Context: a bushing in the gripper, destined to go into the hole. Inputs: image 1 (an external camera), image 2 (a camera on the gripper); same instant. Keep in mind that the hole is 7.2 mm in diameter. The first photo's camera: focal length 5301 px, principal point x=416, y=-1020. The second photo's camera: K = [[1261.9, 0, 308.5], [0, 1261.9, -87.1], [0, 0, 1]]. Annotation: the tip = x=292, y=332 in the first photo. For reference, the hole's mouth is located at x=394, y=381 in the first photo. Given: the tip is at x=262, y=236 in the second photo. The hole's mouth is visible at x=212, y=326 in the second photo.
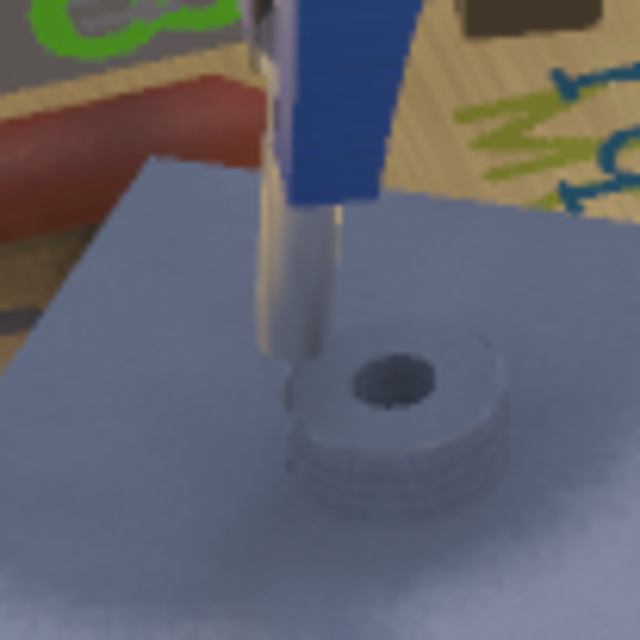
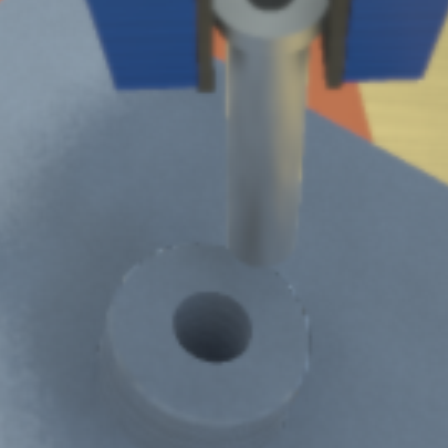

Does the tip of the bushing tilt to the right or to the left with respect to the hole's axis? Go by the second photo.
right
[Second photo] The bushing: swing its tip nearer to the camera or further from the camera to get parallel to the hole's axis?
nearer
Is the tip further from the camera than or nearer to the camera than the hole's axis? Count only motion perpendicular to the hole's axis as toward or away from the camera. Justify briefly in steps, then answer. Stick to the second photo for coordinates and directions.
The second photo: tip at x=262, y=236, hole at x=212, y=326
The first photo: tip at x=292, y=332, hole at x=394, y=381
Let g be the gap along the axis, d the offset away from the second photo's camera, and s the offset to the right in the second photo
s ≈ 1.3 mm
In the second photo it looks 8.9 mm out along the axis: 0.59 g + 0.81 d - 0.01 s = 8.9
In the first photo it looks 4.7 mm out along the axis: 0.81 g + 0.13 d + 0.57 s = 4.7
Solving: g = 3.5 mm, d = 8.4 mm
Answer: further
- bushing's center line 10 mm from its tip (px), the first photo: x=298, y=246
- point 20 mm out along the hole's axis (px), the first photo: x=373, y=174
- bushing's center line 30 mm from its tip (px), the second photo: x=269, y=21
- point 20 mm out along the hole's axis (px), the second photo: x=266, y=179
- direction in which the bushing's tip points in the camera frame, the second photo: [-0.04, 0.72, 0.69]
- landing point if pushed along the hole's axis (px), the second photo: x=252, y=260
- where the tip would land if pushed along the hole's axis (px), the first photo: x=296, y=369
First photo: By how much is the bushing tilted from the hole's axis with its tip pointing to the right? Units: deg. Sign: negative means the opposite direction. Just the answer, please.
-7
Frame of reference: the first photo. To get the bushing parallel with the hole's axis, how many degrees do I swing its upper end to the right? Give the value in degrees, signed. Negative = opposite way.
-7
